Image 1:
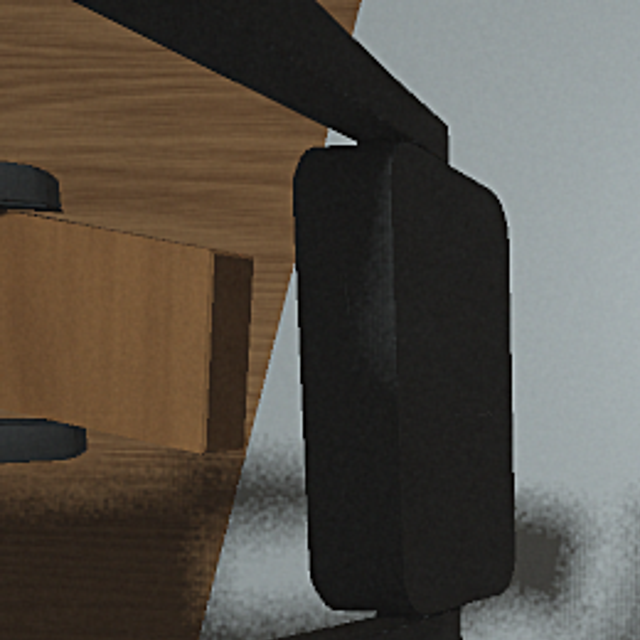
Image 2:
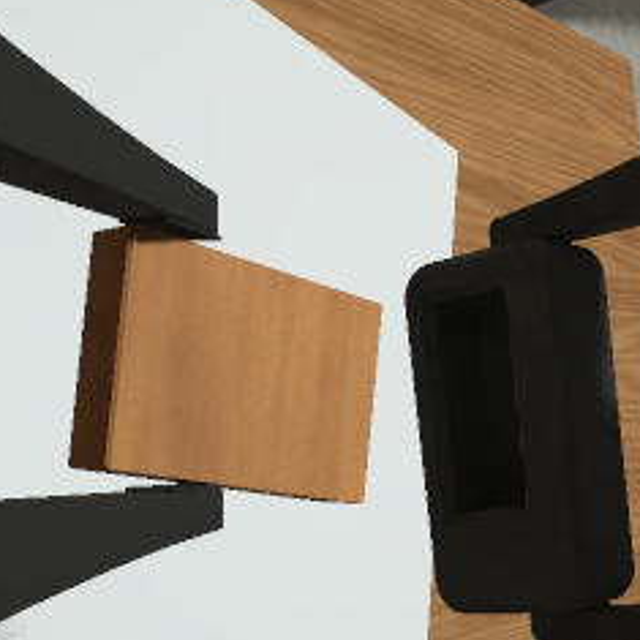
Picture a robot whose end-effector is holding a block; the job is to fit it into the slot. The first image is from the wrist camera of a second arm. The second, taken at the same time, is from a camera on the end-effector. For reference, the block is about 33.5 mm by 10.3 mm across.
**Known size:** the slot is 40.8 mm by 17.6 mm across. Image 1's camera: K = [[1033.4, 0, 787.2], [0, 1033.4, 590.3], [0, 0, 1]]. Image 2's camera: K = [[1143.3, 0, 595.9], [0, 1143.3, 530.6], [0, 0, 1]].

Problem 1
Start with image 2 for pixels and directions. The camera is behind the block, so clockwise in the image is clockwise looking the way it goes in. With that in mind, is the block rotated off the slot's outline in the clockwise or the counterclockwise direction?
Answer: It's rotated off in the clockwise direction.

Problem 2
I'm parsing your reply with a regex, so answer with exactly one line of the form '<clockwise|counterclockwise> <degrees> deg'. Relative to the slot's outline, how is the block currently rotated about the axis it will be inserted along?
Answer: clockwise 6 deg

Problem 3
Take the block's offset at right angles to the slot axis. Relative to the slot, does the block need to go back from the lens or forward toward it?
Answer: Forward toward the lens, 2.0 mm.

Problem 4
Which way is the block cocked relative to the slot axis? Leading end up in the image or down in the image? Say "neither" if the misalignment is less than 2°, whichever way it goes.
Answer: down

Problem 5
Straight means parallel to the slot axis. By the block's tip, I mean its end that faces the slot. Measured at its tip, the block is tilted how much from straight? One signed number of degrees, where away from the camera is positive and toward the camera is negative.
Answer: -2°

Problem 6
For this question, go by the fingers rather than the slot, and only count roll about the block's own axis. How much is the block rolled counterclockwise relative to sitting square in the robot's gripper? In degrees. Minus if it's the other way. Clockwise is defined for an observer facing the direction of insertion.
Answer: 0
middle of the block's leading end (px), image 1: (229, 355)
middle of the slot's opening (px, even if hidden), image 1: (375, 355)
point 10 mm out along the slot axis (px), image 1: (319, 356)
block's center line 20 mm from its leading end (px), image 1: (128, 333)
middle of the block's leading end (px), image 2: (354, 404)
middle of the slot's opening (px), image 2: (473, 404)
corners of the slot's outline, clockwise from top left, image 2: (427, 303), (497, 287), (520, 508), (450, 514)
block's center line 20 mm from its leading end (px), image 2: (256, 382)
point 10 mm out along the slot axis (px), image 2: (436, 404)
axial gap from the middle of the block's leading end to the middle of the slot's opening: 28.1 mm
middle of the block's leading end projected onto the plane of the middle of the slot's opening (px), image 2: (464, 402)
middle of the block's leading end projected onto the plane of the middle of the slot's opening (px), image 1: (381, 353)
